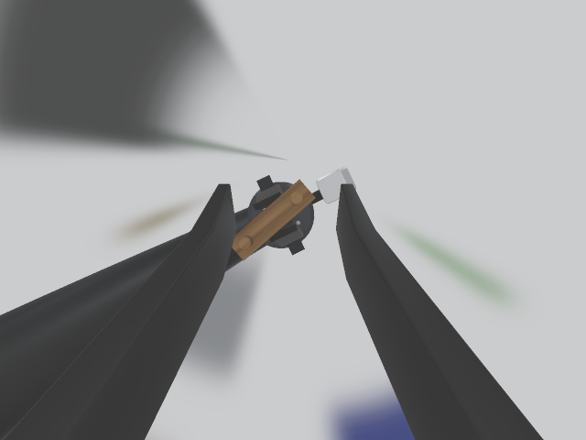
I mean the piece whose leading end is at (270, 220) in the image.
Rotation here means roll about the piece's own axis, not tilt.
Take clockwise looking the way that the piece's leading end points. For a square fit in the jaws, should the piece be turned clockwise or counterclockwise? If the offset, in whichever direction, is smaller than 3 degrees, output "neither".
counterclockwise

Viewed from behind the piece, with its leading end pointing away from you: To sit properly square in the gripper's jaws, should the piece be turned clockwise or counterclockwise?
counterclockwise

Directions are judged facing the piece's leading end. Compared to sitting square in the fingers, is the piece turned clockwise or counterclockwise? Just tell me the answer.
counterclockwise

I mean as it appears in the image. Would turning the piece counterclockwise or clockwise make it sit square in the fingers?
clockwise
